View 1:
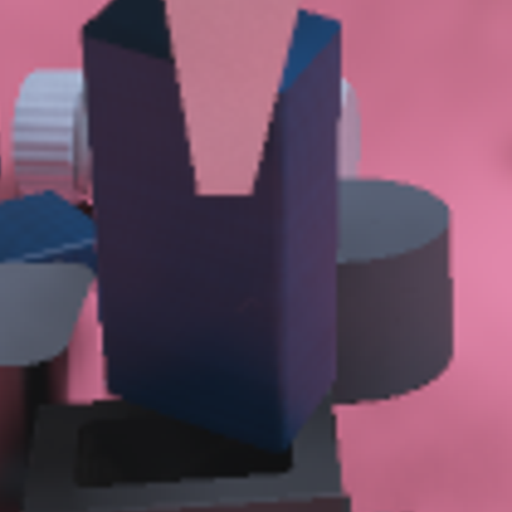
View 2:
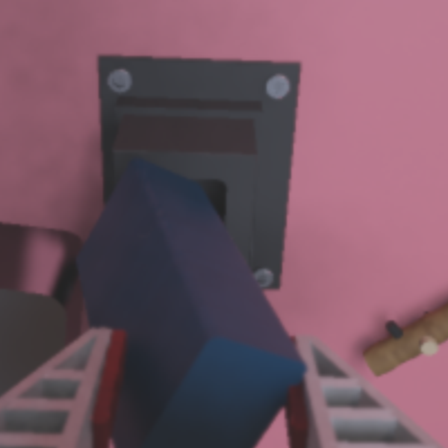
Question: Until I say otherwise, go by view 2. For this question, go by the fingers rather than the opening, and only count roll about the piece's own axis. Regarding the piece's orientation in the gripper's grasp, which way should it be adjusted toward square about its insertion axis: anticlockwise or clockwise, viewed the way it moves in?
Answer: Anticlockwise

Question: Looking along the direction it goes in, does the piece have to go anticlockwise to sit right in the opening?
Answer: Yes

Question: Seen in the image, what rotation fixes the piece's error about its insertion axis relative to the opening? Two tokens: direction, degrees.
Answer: anticlockwise 29

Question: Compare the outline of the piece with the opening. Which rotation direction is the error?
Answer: Clockwise

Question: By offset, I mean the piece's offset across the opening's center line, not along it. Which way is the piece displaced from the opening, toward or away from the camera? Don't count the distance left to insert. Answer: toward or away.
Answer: toward

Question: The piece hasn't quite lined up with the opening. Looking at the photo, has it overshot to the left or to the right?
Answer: It has overshot to the left.

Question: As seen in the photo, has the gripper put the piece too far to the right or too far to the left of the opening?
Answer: It has put it too far to the left.

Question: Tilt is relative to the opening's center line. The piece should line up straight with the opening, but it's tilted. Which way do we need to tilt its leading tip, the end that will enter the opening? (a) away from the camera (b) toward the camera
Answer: b

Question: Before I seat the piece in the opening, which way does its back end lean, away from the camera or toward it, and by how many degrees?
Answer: Toward the camera, by 4 degrees.

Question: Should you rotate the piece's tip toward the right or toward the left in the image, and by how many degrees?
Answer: Toward the right, 16°
